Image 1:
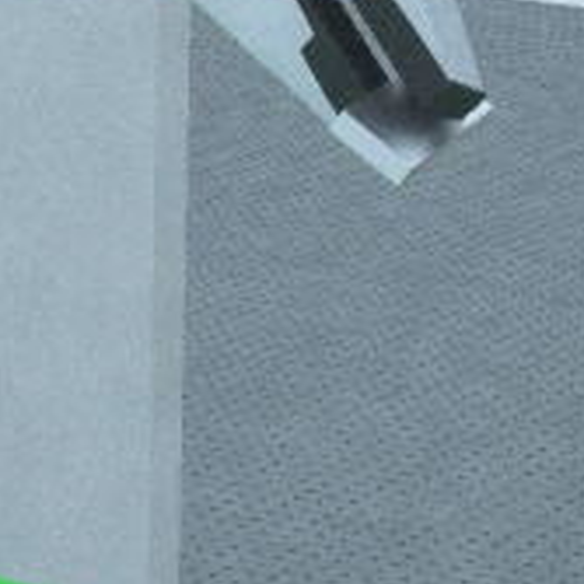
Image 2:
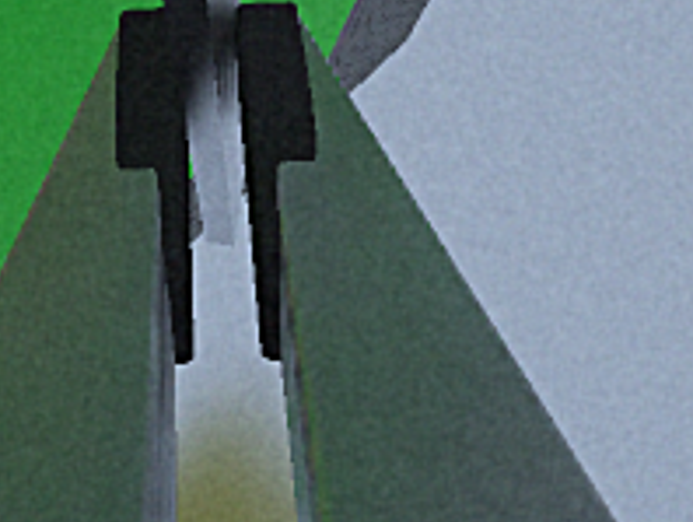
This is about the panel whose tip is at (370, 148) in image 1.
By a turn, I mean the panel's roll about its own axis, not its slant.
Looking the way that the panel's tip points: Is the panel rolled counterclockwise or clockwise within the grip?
Clockwise
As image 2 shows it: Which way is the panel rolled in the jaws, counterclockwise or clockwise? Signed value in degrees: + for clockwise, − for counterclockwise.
11.9
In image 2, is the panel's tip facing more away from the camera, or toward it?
Away
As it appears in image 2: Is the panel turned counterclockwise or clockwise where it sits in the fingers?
Clockwise
